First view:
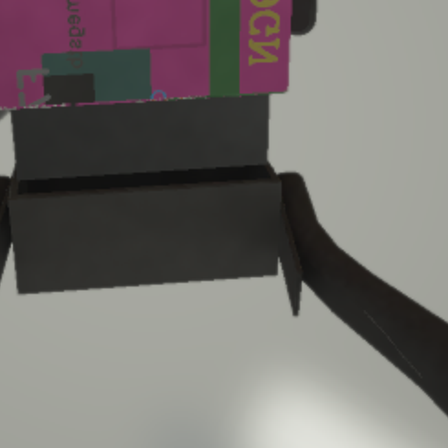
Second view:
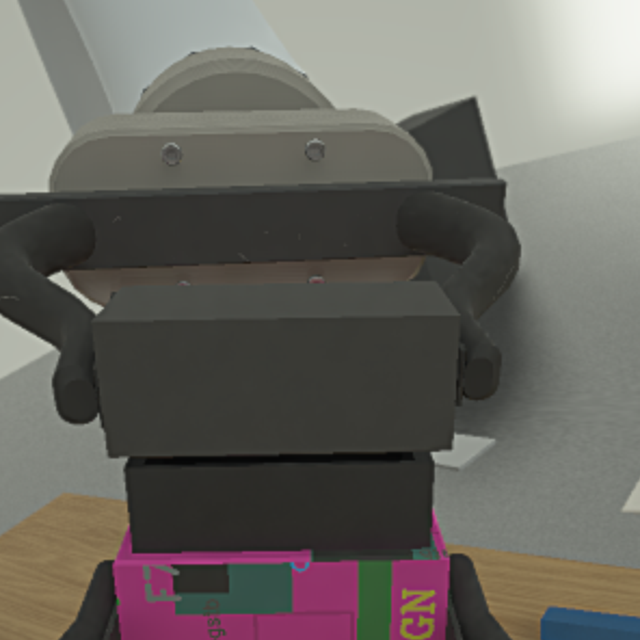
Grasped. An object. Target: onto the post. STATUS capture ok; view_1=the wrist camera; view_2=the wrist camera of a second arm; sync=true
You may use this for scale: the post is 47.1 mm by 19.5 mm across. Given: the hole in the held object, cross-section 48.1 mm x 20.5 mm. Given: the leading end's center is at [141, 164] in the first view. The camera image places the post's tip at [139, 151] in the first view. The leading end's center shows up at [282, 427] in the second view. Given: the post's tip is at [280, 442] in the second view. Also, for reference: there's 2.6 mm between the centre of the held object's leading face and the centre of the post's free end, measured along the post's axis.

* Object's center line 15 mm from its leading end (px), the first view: [143, 230]
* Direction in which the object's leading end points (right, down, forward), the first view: [-0.02, -0.94, -0.35]
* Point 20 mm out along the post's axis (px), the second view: [277, 320]
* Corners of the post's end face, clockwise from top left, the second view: [144, 423], [418, 419], [435, 463], [123, 468]
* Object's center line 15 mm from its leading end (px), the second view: [279, 335]
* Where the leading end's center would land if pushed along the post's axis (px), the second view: [282, 442]
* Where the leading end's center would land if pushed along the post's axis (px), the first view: [141, 152]

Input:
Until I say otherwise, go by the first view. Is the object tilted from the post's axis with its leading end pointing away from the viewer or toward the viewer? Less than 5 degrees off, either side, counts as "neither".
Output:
neither

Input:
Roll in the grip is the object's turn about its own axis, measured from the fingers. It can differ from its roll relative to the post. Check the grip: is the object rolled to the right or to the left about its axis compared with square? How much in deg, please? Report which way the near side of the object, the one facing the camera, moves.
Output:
5.9 degrees right
